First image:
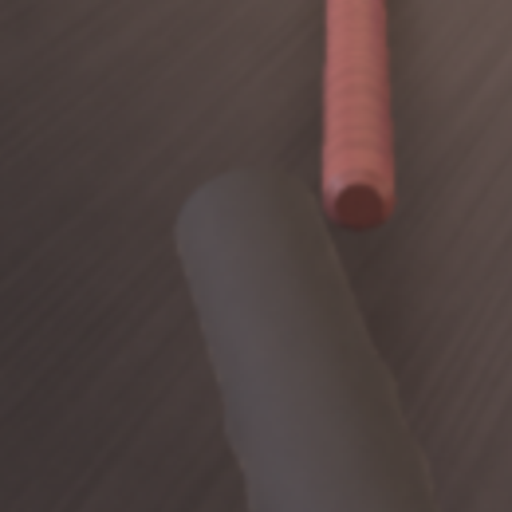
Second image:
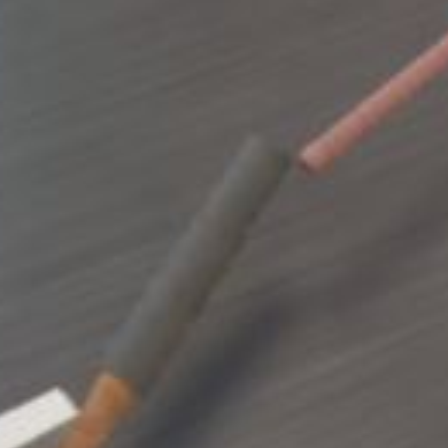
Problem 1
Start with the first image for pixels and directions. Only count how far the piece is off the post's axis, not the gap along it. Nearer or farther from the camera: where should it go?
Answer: nearer

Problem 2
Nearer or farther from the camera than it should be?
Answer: farther

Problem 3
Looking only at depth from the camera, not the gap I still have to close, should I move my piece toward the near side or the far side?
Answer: Toward the near side.

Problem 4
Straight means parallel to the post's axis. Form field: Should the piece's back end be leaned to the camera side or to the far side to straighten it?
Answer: The back end should be leaned 11° to the camera side.

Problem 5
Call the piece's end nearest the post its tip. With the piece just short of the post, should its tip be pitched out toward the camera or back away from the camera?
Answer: Back away from the camera

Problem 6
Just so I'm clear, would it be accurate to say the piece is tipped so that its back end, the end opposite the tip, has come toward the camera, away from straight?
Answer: No

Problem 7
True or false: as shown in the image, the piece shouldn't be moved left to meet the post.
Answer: True

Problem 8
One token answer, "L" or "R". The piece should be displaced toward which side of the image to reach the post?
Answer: R

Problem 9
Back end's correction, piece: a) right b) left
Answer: b
